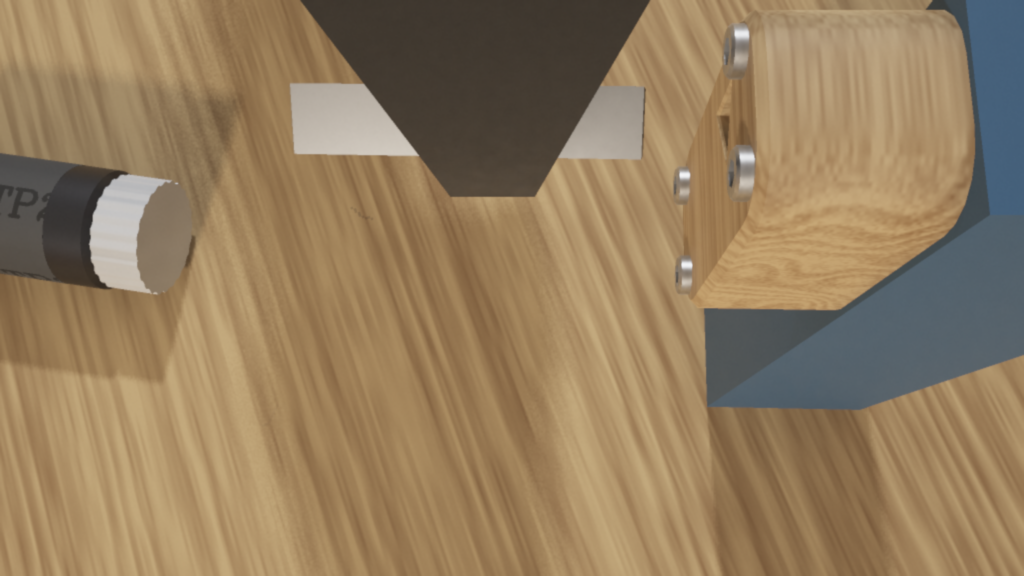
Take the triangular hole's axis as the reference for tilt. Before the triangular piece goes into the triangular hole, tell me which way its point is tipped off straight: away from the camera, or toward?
Toward

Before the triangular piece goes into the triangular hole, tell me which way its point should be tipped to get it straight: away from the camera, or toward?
Away

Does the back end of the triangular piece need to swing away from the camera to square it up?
No
